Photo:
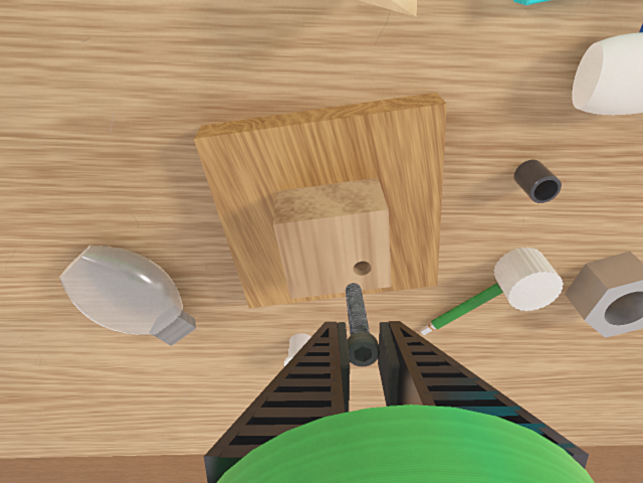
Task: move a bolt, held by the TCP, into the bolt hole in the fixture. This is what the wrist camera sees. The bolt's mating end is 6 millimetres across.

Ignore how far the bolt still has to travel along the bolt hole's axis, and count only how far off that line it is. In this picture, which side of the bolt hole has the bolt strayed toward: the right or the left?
It has strayed toward the left.
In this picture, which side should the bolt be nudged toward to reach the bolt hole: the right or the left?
It should be nudged toward the right.
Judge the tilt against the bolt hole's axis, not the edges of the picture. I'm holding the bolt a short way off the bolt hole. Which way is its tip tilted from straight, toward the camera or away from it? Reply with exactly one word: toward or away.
away
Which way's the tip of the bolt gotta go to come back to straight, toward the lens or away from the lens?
Toward
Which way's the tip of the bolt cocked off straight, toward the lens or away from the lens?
Away
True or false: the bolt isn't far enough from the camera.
True
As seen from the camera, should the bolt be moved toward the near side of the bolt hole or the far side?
far
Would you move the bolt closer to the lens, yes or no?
No
